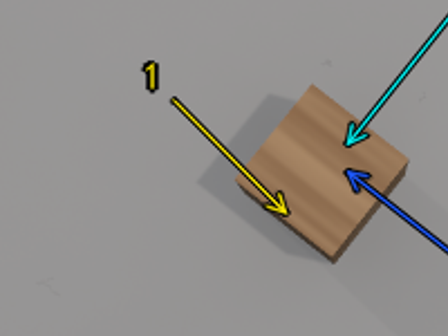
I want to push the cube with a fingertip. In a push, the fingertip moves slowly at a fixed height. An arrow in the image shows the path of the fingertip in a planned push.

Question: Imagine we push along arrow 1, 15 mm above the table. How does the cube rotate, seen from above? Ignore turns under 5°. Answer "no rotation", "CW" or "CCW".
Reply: CCW
